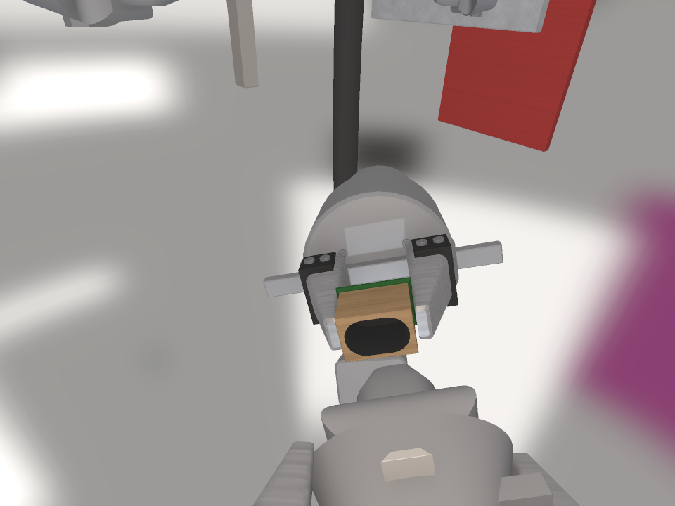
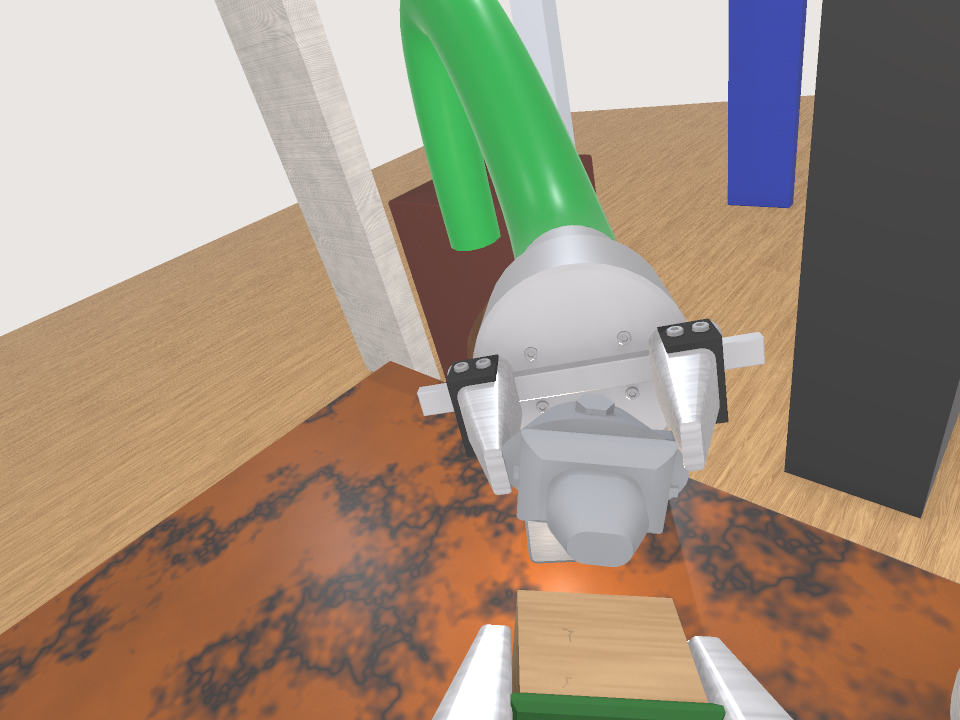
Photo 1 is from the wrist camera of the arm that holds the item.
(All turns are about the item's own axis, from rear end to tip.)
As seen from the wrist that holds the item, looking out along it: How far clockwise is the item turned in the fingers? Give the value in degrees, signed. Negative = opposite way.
-14
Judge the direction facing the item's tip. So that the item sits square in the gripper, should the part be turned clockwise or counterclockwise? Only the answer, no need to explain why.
counterclockwise
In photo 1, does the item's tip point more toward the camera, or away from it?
away
